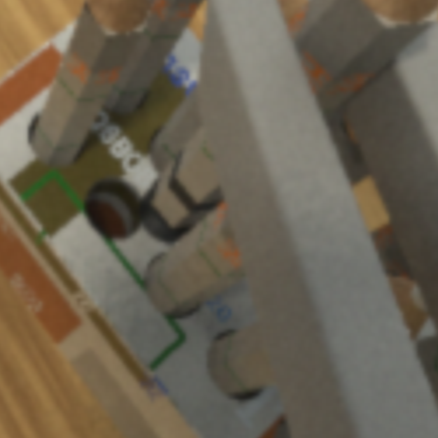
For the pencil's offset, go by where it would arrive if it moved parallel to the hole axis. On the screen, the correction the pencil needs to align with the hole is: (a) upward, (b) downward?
(a) upward
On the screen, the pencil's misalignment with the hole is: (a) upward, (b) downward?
(b) downward
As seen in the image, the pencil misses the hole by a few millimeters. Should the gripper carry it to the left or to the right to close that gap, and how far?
To the left, 7.2 mm
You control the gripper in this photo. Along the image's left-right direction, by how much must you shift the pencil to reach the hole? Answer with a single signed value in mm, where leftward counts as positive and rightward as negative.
+7.2 mm
